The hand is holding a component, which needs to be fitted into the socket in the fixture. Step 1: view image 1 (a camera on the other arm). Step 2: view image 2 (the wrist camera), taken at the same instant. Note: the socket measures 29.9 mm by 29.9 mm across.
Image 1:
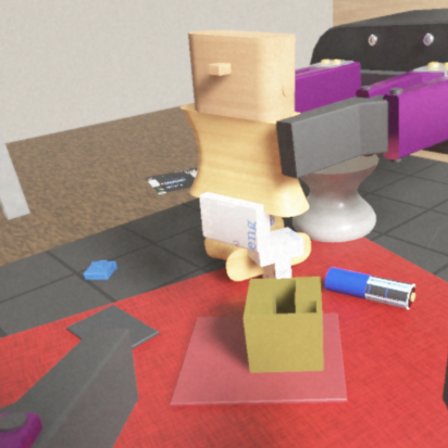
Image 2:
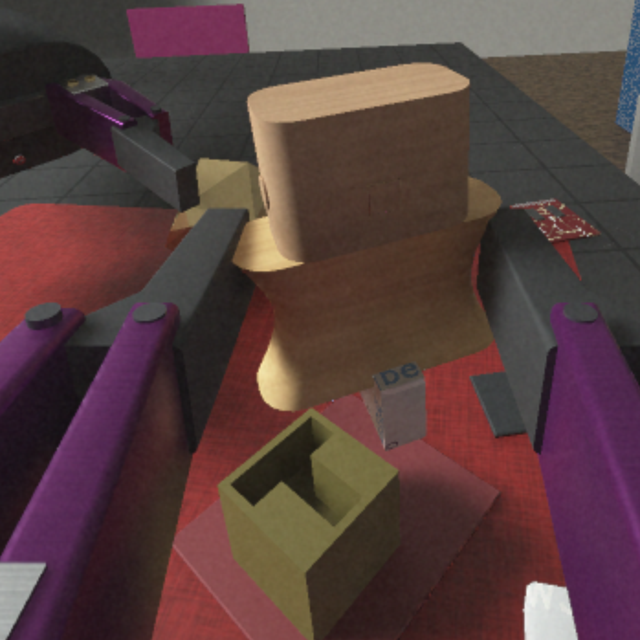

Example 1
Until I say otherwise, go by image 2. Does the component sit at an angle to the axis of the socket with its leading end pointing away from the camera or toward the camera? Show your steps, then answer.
If it were straight, the component would be seen about 44° from end-on
It's seen about 42° from end-on
Its tail end leans 44 - 42 = 2° toward the camera, so its leading end points away from the camera
Answer: Away
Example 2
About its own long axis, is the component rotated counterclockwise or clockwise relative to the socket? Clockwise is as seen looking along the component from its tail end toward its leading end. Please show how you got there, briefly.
Across its leading end, its midline runs from (330, 417) to (433, 382)
Matched to the socket, that would run from (345, 437) to (416, 366)
So it's rolled about 29° clockwise
Answer: Clockwise
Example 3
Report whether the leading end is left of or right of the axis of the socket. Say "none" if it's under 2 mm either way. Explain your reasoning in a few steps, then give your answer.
Leading end at (383, 399), socket at (308, 477)
Gap along the axis ≈ 25.7 mm
Pushed straight in, it lands at (385, 470)
Its miss has a component of 77.6 px right
Scale that way ≈ 3.7 px/mm
Offset = 77.6 / 3.7 = 21.0 mm
Answer: Right
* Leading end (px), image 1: (248, 233)
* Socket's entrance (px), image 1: (283, 296)
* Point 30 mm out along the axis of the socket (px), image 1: (279, 237)
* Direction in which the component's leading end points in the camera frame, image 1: [-0.01, 0.84, 0.55]
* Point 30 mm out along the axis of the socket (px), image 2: (299, 394)
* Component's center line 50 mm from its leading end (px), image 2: (370, 232)
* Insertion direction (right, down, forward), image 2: [0.04, 0.91, 0.42]
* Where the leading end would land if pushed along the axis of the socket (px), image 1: (254, 281)
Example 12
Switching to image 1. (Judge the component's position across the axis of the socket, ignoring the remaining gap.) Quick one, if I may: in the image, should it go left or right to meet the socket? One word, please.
right
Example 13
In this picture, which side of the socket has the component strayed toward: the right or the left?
It has strayed toward the left.
